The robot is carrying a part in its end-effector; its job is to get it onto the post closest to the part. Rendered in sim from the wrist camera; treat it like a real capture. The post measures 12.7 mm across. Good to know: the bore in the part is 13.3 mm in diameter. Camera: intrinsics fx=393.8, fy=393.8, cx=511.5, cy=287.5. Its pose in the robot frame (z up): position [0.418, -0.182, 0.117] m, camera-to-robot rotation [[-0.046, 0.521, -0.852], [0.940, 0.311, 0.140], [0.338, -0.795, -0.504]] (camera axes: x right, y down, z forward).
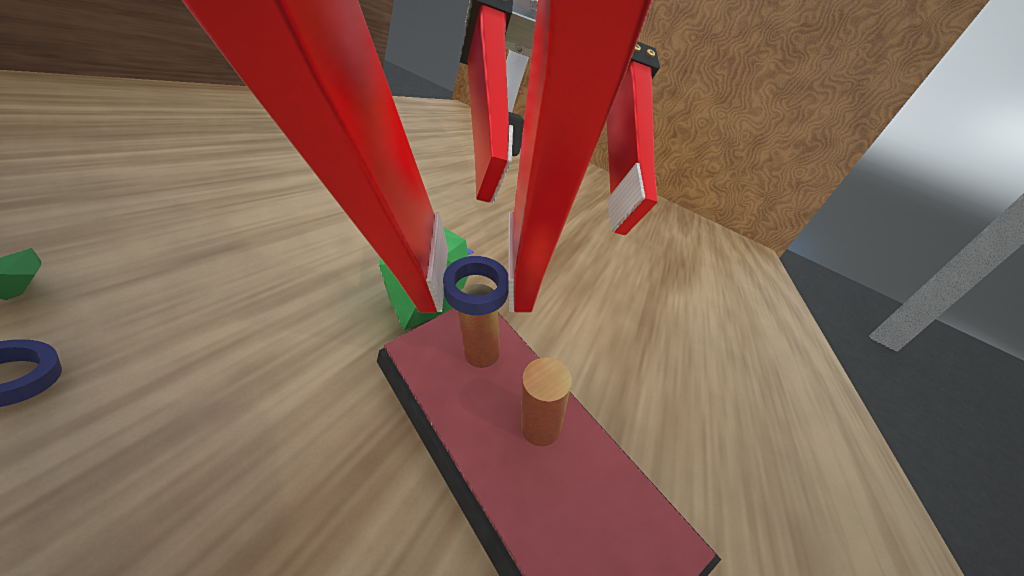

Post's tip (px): (476, 298)
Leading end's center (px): (476, 290)
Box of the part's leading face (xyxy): [443, 268, 508, 315]
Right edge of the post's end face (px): (497, 296)
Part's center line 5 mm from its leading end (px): (476, 279)
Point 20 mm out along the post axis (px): (471, 250)
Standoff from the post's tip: 4 mm
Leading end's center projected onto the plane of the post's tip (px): (477, 298)
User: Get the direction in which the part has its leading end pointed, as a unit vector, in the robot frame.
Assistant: [-0.27, 0.22, -0.94]
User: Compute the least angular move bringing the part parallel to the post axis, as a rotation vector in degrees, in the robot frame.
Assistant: [5, 1, -1]
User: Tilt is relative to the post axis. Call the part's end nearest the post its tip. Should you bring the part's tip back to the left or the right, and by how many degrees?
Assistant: The right, 6°
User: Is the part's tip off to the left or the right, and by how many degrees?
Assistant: The left, 6°
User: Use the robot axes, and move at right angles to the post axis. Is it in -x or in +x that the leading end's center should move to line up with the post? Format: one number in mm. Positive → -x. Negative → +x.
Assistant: 0
